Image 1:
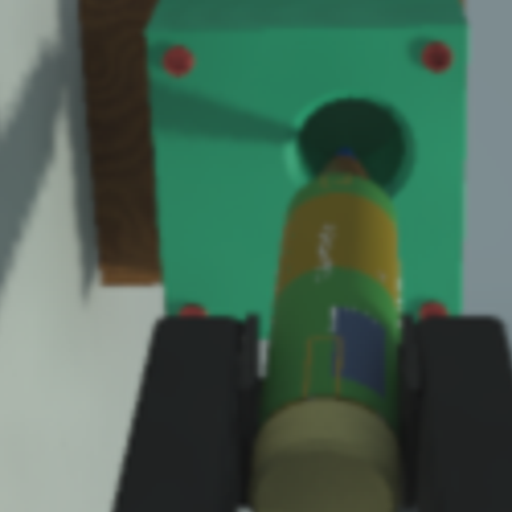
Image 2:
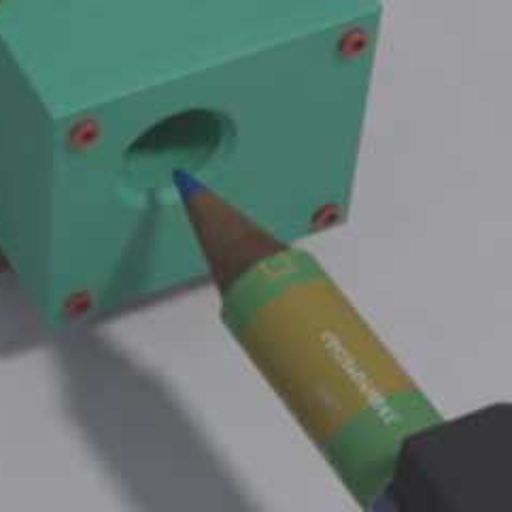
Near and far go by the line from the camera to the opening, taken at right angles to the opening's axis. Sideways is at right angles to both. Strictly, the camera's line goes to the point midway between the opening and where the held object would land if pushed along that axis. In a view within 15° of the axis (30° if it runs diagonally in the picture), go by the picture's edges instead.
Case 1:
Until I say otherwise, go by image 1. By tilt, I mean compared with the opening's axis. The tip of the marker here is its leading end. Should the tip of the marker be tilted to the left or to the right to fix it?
The tip should be tilted to the left.
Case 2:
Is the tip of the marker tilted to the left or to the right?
The tip is tilted to the right.
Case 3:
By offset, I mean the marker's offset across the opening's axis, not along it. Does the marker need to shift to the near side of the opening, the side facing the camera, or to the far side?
far
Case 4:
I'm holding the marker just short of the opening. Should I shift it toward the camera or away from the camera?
I should shift it away from the camera.
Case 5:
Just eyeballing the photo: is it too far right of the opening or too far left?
It's too far left.
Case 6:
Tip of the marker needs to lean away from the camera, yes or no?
Yes
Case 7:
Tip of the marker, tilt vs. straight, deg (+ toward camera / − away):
4°
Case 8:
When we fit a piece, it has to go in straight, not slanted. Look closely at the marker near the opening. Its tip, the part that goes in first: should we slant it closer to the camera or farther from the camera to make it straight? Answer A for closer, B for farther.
B
